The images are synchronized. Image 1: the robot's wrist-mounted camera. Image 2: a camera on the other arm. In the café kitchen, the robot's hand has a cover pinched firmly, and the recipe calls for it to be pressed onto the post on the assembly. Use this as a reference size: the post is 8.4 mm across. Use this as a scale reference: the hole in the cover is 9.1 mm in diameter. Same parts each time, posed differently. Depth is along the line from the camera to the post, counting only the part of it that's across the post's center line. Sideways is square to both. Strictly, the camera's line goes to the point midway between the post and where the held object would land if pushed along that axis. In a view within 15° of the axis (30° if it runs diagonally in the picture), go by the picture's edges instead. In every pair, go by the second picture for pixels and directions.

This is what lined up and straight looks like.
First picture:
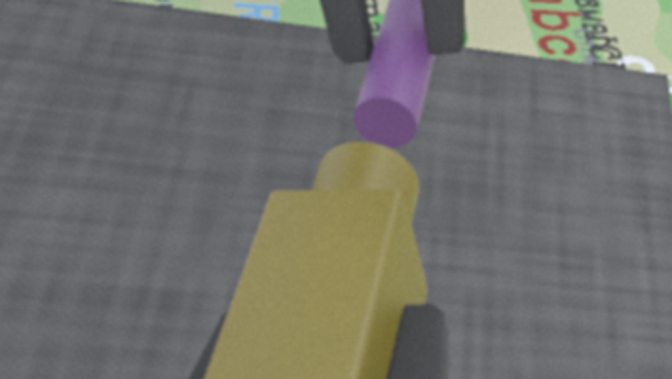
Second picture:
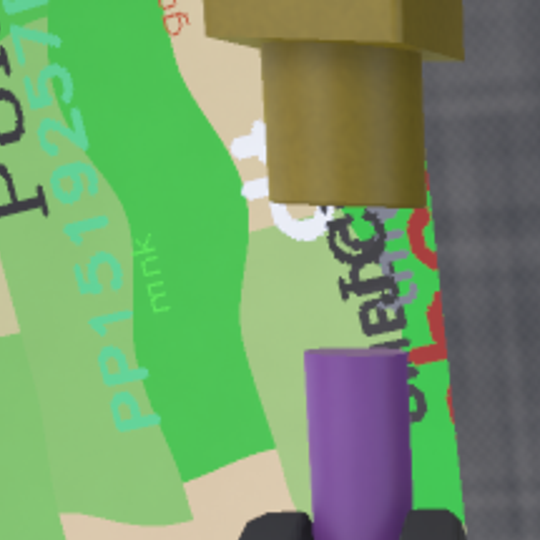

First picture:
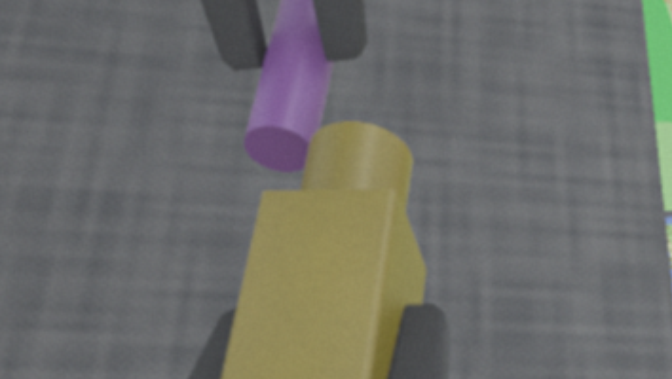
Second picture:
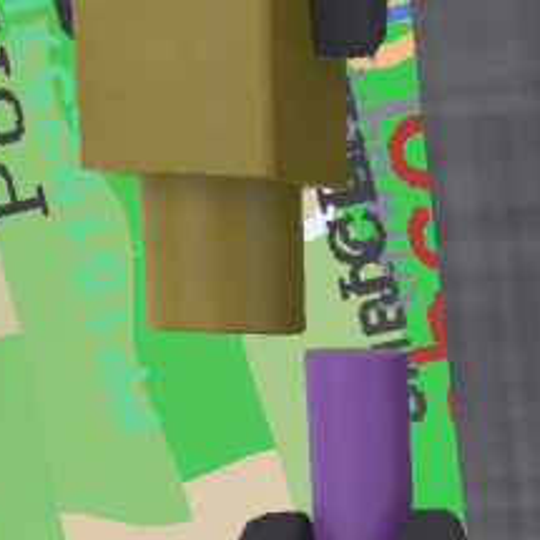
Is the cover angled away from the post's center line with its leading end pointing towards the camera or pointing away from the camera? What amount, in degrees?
towards, 3°

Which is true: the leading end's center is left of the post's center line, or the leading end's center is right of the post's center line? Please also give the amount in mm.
left, 10 mm

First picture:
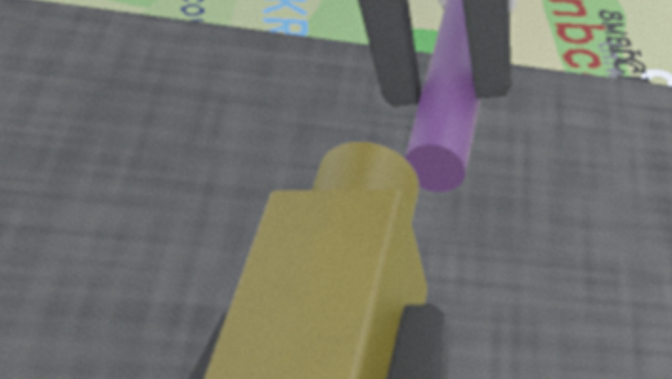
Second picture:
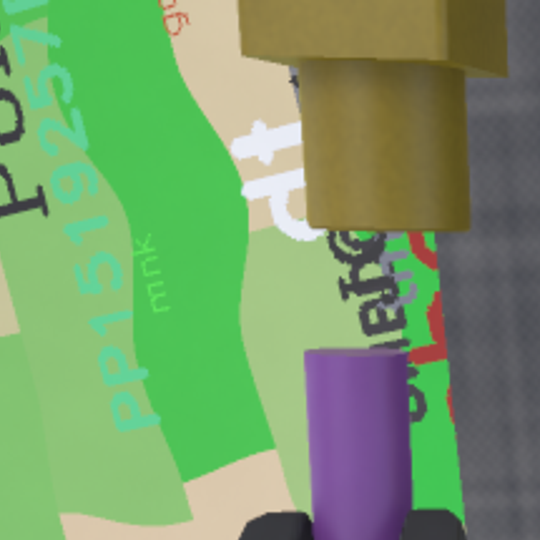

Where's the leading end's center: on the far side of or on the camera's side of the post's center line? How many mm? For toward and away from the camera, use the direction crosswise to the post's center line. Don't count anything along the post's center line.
camera's side, 8 mm

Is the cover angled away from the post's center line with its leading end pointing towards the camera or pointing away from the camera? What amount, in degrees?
0°

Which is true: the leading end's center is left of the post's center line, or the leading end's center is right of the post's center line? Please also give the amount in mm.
right, 3 mm
